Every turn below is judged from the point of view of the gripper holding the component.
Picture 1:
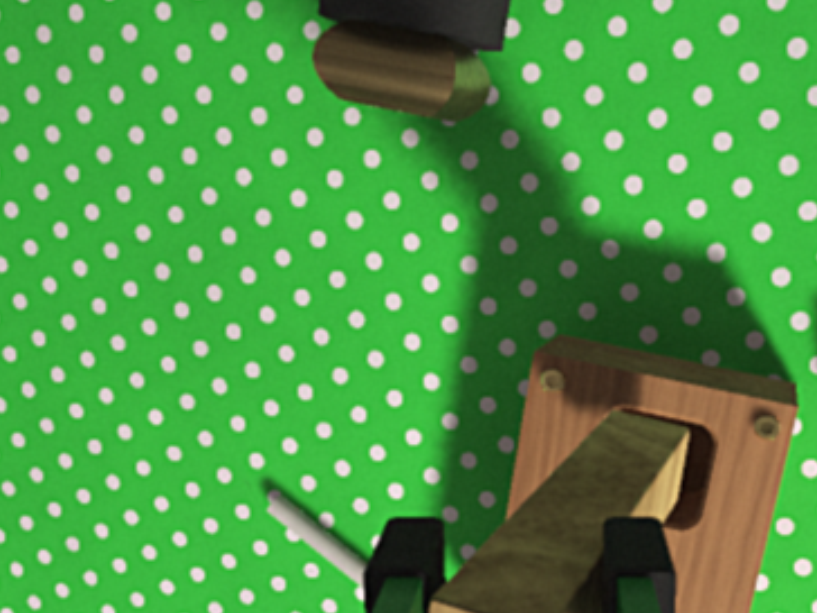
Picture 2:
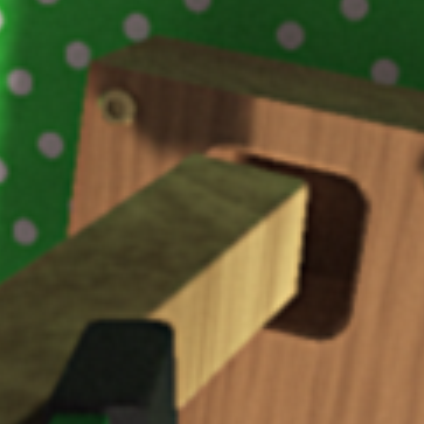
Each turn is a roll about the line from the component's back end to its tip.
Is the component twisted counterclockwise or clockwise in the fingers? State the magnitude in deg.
Clockwise, 7.4°
